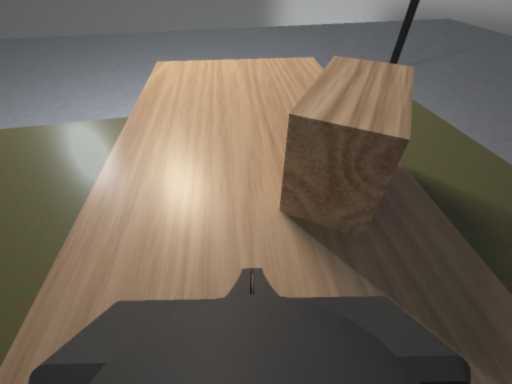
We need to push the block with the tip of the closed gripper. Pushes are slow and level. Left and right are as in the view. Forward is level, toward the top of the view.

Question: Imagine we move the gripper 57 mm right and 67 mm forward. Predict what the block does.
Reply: It slides along with almost no turn.

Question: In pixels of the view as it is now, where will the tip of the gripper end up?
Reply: [323, 196]

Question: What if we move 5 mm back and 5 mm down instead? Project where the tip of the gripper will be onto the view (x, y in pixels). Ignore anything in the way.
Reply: [252, 284]
